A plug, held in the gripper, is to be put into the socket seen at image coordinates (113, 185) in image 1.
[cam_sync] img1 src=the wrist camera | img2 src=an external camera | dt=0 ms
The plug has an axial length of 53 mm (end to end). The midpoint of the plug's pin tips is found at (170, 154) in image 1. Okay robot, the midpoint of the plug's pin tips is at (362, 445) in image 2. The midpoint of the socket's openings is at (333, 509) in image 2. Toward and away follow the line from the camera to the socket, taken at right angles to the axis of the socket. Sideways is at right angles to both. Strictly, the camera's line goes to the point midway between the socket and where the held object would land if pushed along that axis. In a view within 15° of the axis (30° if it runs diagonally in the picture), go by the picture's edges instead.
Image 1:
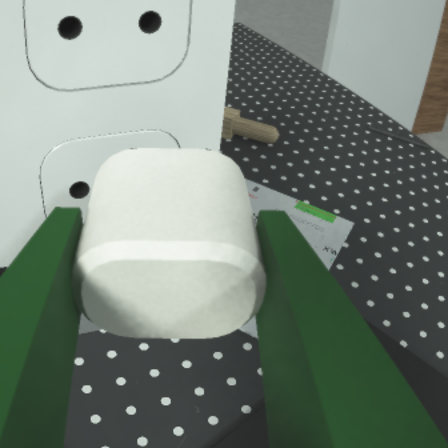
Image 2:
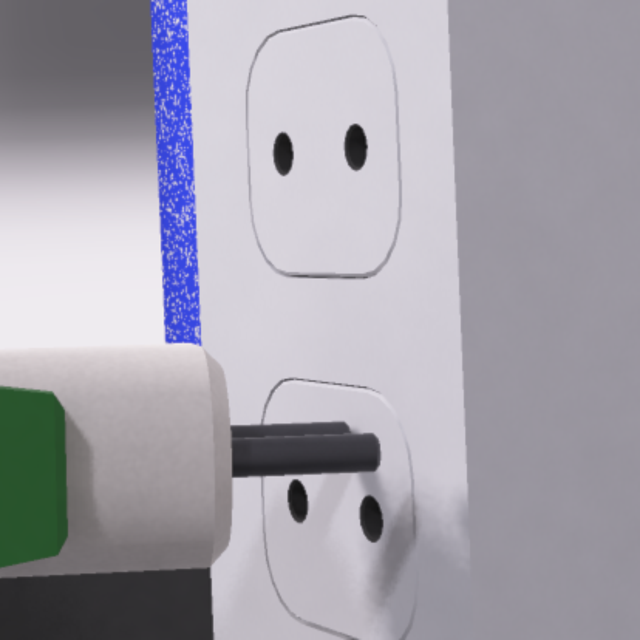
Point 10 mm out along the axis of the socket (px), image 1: (121, 206)

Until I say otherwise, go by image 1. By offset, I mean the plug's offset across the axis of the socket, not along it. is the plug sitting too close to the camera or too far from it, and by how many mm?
too close to the camera, 2.9 mm

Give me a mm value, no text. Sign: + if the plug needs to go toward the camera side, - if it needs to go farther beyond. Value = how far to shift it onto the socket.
-2.9
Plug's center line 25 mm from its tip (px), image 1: (169, 209)
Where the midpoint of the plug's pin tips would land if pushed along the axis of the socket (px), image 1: (166, 147)
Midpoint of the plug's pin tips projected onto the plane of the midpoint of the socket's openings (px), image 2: (391, 442)

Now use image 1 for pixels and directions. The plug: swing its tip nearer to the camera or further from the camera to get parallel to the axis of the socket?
Nearer

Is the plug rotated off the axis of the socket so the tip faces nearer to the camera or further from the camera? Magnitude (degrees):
9 deg further
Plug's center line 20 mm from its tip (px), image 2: (193, 452)

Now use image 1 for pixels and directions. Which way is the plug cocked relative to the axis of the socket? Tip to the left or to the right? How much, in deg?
17 deg right

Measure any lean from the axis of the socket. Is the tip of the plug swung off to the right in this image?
Yes.

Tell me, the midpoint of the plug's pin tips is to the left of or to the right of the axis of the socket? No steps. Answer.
Right

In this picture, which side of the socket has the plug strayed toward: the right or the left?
It has strayed toward the right.
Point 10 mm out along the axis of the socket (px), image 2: (262, 518)

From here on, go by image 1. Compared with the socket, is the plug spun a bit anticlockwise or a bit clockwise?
anticlockwise

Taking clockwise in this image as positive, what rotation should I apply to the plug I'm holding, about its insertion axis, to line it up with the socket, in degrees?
+2°
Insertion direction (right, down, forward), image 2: [0.88, -0.04, 0.47]
